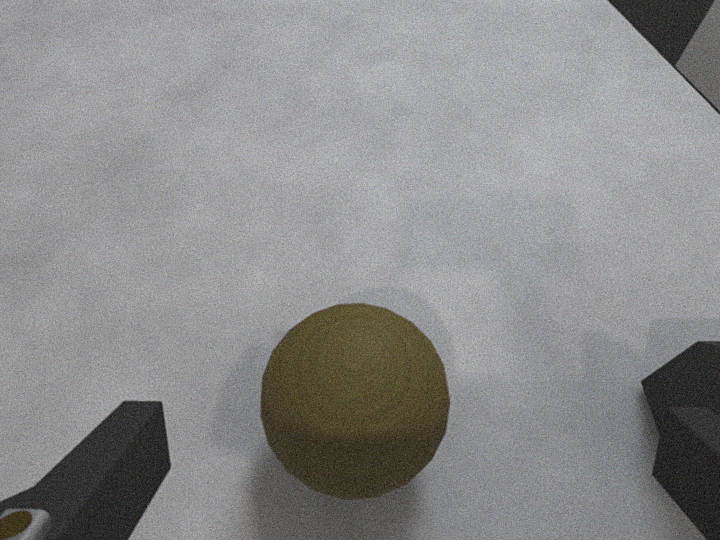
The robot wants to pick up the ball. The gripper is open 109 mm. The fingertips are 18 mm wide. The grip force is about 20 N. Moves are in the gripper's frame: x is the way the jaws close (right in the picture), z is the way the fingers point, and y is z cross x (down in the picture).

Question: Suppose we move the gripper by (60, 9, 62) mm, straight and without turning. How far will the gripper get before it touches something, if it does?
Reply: About 31 mm

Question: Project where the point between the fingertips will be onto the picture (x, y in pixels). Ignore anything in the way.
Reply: (562, 351)

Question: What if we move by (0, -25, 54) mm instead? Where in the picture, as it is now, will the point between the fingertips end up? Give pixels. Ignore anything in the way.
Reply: (398, 265)

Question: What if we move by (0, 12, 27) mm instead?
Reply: (400, 416)

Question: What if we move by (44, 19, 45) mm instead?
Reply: (529, 401)
